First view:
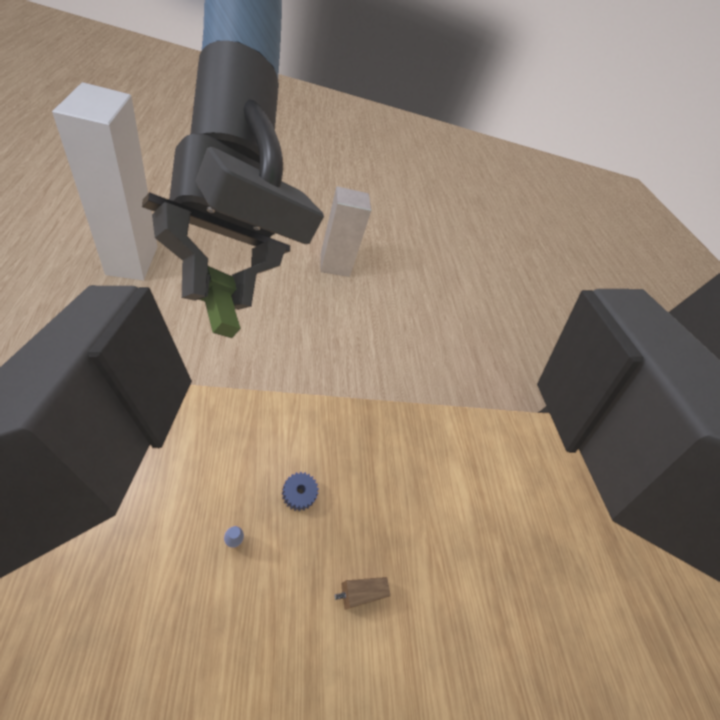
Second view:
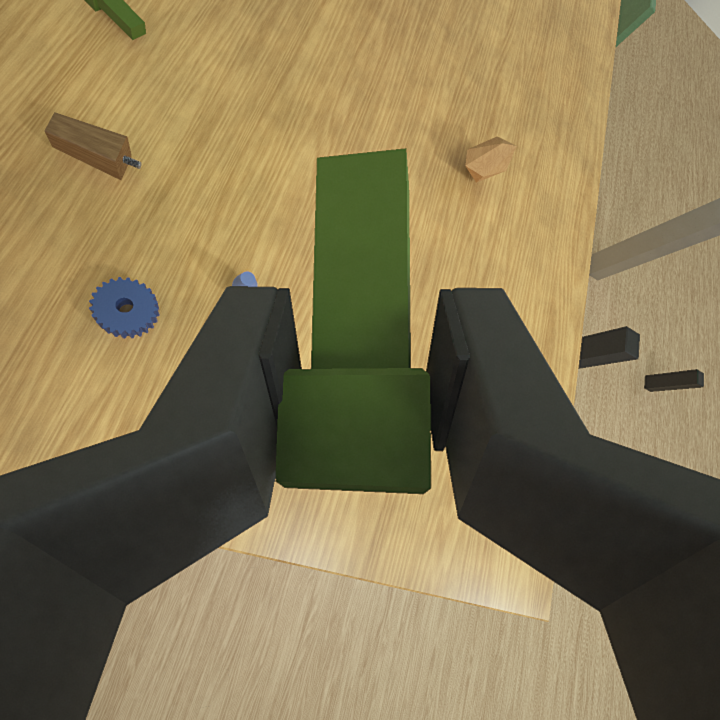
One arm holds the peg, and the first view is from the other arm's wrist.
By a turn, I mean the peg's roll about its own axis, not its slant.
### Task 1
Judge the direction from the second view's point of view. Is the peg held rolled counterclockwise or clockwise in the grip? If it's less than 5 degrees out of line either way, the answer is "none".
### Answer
counterclockwise
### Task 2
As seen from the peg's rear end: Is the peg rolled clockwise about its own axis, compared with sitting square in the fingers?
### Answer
no
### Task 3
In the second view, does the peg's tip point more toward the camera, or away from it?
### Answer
away
